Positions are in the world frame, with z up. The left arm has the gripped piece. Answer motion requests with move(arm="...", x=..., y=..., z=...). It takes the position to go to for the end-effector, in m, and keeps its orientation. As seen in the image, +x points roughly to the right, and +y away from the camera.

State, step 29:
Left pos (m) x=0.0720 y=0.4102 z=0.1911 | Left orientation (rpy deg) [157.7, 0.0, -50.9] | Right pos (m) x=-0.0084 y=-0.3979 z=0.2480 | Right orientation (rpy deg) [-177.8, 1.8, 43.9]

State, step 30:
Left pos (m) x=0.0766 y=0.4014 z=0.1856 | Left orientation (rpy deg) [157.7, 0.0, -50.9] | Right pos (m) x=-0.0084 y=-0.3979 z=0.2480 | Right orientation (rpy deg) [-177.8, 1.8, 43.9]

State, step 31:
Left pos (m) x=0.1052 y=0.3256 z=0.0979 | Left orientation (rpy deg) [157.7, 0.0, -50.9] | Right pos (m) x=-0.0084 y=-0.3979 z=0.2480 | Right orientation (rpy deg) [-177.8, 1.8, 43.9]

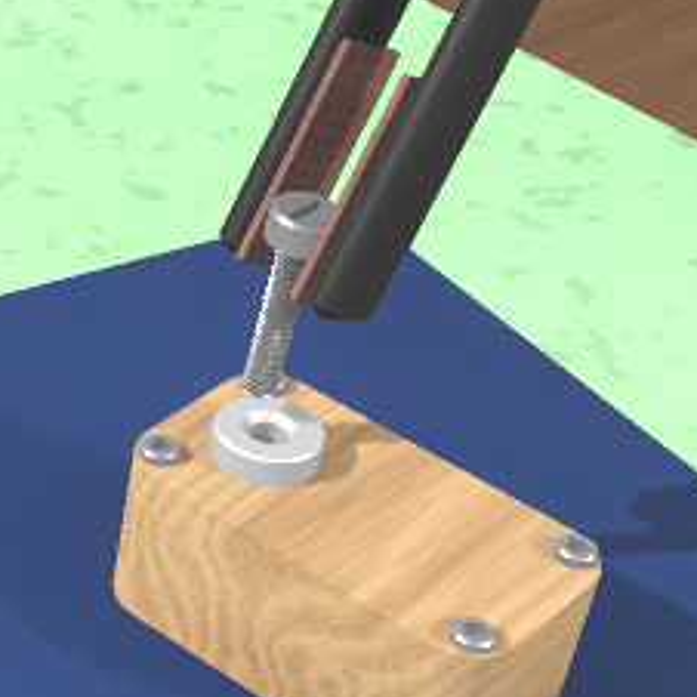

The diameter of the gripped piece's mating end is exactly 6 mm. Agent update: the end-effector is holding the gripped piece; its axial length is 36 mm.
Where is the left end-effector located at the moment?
x=0.1052 y=0.3256 z=0.0979
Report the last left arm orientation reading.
[157.7, 0.0, -50.9]
